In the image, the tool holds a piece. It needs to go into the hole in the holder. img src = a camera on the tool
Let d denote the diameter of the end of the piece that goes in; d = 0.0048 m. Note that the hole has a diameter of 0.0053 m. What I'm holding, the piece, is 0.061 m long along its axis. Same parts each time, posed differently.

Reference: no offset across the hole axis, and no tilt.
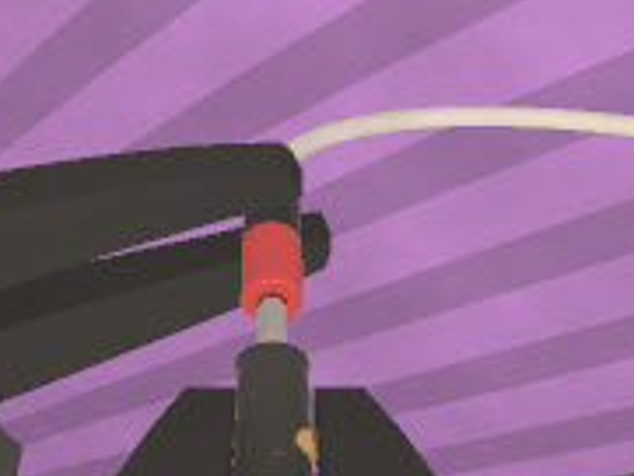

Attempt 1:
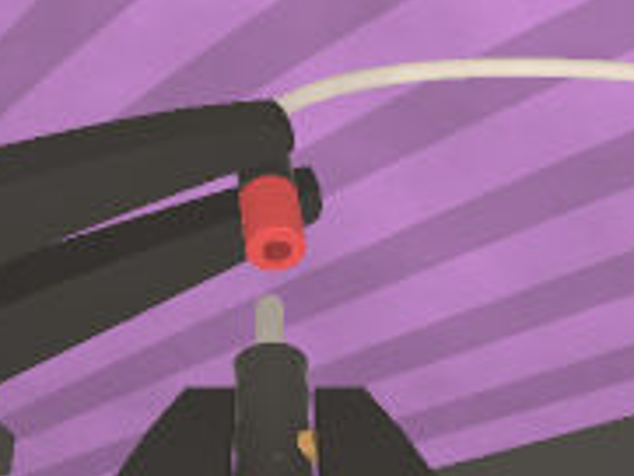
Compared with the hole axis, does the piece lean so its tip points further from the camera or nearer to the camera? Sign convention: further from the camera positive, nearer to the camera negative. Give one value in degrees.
-1.5
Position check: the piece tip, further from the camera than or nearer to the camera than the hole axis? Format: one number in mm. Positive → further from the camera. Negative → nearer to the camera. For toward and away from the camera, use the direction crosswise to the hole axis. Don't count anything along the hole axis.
1.5
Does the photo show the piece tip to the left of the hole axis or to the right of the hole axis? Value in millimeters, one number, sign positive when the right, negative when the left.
-2.6
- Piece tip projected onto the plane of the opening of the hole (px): (263,259)

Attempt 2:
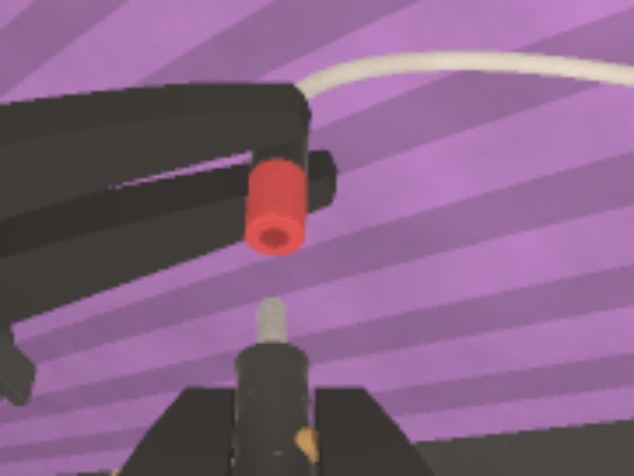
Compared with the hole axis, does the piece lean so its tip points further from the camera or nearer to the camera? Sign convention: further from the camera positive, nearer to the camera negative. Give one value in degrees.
5.0
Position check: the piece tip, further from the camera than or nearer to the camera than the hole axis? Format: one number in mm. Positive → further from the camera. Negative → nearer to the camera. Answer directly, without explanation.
2.9
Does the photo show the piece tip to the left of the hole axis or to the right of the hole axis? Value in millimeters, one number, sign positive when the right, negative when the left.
0.2
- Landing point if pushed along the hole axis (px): (275,248)

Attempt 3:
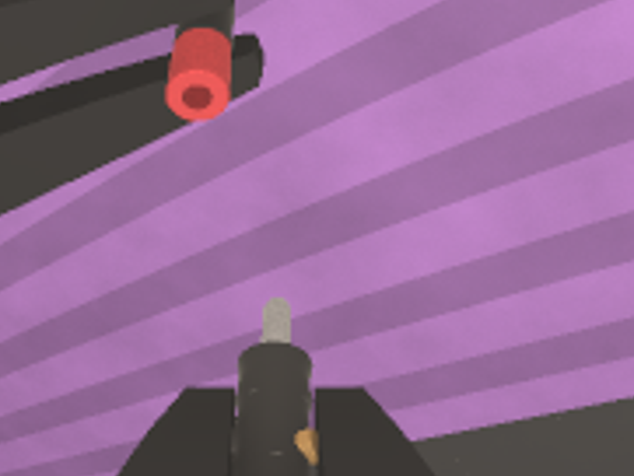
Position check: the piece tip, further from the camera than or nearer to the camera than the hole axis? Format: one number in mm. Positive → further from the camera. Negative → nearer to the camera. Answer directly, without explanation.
25.9
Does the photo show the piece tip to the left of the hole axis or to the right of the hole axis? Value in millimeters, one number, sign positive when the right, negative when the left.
15.1
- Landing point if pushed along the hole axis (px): (276,211)

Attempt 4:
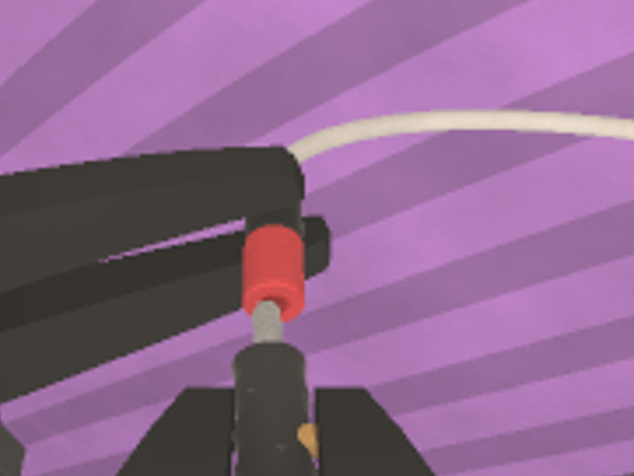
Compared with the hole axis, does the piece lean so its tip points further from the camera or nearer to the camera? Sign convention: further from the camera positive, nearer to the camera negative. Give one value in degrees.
2.8
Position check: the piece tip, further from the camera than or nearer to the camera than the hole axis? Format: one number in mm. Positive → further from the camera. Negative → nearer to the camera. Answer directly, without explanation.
-0.8
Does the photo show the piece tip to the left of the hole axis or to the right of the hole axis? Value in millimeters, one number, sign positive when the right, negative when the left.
-1.3
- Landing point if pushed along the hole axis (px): (266,301)

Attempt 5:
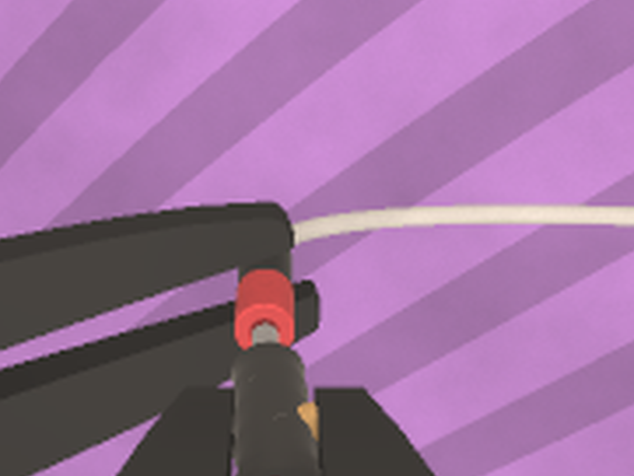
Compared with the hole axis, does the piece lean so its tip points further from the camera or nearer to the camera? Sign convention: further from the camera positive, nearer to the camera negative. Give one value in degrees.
-0.1
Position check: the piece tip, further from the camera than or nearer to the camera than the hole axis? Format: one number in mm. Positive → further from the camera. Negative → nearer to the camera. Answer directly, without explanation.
0.1
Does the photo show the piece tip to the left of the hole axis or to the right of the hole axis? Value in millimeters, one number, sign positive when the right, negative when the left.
0.0
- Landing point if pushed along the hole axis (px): (264,332)

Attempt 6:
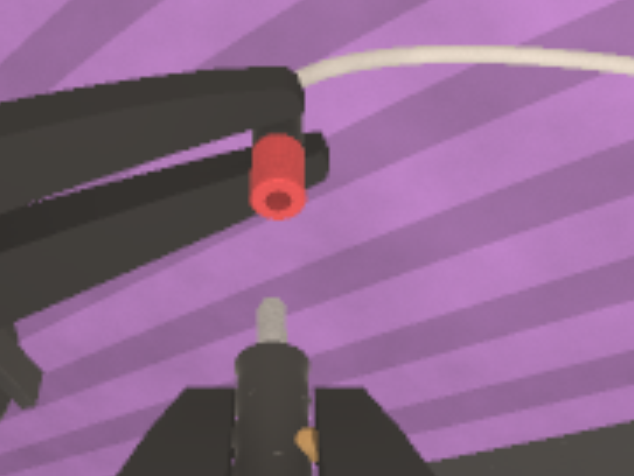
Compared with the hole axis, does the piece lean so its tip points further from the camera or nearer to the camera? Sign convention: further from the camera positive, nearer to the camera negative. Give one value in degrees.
0.0
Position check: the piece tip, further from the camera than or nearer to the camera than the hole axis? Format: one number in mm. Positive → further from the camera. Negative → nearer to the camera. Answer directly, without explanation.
-2.6
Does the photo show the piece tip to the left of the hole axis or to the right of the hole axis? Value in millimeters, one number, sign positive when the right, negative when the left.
-1.3
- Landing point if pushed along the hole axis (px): (271,191)

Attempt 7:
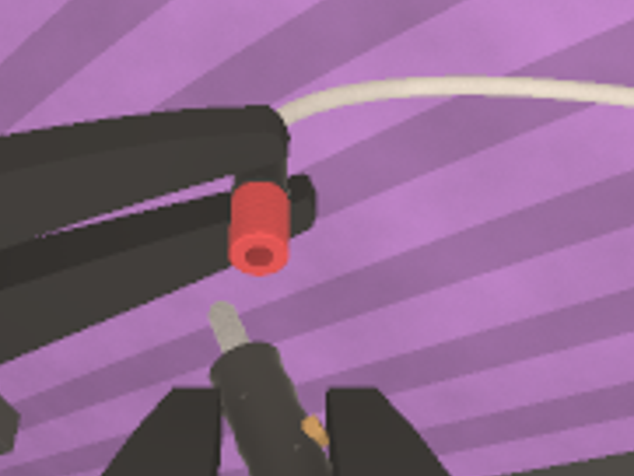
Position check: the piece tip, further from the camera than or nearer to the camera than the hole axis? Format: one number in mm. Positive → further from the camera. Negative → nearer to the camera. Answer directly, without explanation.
0.6
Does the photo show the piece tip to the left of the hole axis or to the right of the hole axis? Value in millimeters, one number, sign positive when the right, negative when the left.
-6.7
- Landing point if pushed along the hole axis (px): (221,258)
